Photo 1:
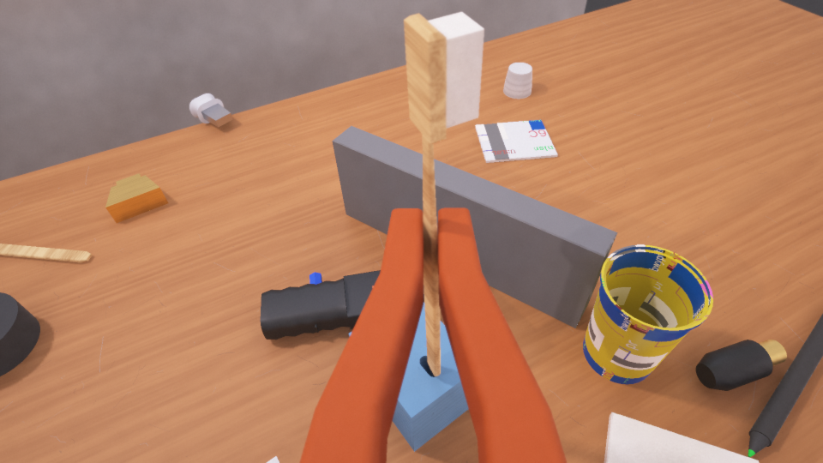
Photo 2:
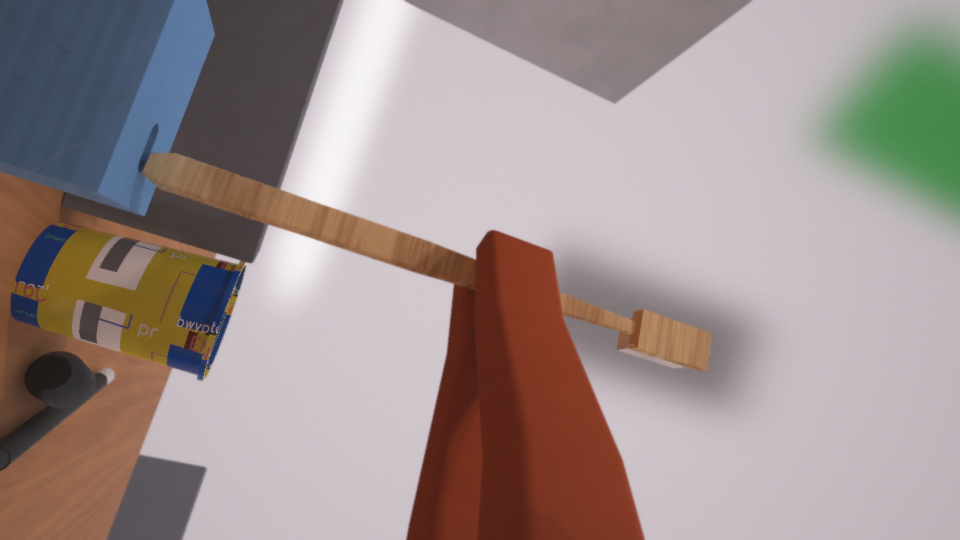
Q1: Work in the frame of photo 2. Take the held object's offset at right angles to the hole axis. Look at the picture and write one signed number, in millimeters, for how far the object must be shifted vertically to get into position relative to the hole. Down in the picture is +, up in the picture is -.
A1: -3.2 mm

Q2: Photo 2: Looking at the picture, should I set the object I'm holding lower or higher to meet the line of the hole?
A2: higher

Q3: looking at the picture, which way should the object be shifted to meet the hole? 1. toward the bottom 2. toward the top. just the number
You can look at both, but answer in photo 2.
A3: 2
